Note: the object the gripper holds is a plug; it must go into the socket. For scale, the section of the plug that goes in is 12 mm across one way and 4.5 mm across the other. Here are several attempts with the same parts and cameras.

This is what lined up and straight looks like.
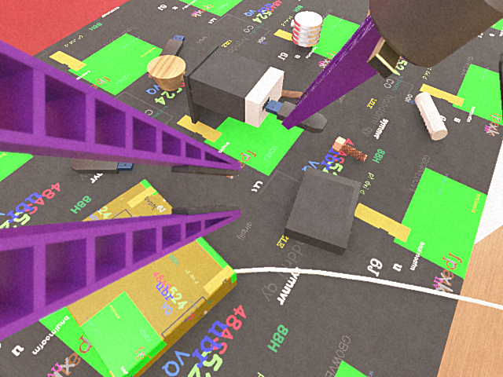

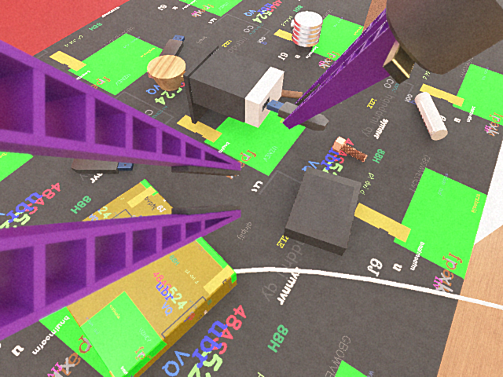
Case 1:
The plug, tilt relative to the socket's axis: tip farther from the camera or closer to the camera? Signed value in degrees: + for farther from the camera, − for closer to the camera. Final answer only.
0

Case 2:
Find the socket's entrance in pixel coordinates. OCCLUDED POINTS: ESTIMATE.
(265, 104)

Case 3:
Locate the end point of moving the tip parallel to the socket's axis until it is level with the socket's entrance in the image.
(265, 102)

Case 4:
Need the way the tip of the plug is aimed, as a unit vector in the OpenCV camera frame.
[-0.89, -0.40, 0.23]

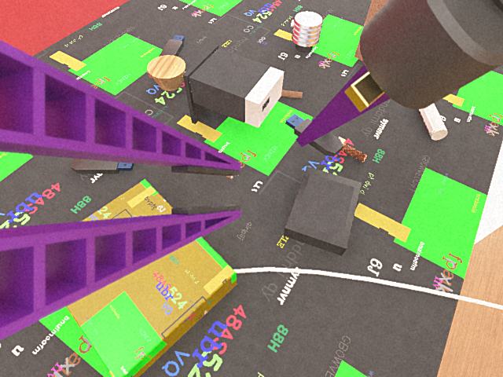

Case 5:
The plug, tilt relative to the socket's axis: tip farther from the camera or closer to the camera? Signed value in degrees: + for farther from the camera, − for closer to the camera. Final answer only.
+14

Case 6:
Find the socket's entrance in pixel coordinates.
(265, 104)

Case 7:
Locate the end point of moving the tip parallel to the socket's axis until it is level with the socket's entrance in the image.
(265, 109)

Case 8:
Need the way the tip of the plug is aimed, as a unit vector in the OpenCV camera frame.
[-0.71, -0.59, 0.39]

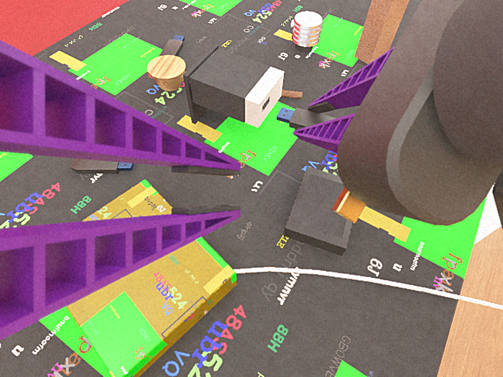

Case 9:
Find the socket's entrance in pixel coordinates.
(265, 104)

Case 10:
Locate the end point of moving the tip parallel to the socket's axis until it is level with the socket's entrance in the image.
(261, 106)

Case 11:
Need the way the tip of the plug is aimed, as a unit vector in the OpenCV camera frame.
[-0.92, -0.32, 0.24]

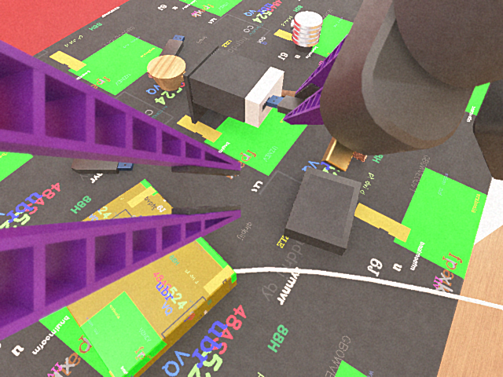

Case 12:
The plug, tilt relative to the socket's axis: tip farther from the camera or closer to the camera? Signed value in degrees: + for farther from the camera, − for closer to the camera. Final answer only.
+9

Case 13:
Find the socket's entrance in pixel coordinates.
(265, 104)

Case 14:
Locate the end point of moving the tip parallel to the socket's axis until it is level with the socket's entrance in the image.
(268, 100)

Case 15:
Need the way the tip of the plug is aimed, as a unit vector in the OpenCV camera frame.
[-0.85, -0.34, 0.39]

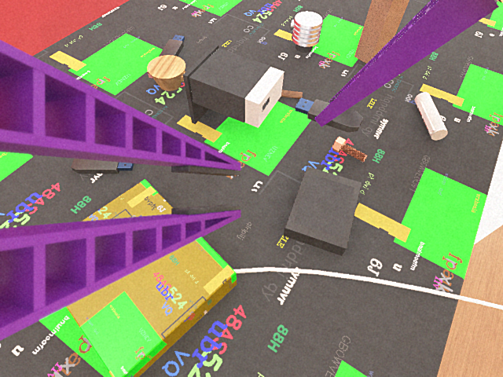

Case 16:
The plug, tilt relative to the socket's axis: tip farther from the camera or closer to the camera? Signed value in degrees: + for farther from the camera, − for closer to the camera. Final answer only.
+2

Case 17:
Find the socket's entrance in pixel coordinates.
(265, 104)

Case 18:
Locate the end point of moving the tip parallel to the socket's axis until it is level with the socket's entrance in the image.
(266, 92)

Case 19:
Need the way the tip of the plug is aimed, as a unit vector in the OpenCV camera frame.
[-0.88, -0.37, 0.28]

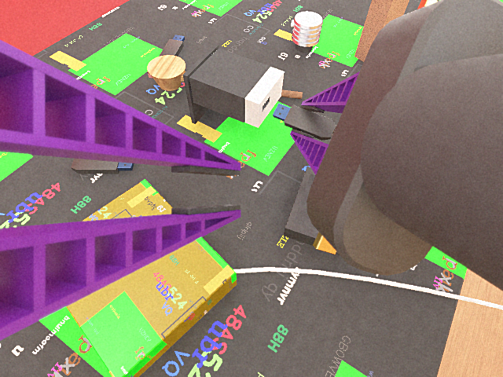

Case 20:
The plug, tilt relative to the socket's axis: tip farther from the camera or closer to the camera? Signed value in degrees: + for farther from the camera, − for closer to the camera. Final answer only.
+2

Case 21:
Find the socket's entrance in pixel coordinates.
(265, 104)

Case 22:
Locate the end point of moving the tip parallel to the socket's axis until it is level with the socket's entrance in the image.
(264, 105)

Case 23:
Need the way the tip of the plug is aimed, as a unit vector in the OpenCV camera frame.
[-0.87, -0.41, 0.26]

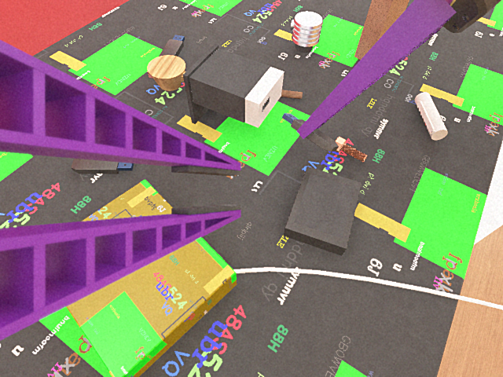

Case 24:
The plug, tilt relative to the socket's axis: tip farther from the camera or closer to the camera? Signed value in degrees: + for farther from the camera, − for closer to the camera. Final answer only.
+13

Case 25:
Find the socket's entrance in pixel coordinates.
(265, 104)

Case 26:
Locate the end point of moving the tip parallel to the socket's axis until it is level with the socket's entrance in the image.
(264, 107)

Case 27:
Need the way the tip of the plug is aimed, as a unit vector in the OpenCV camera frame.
[-0.71, -0.60, 0.37]
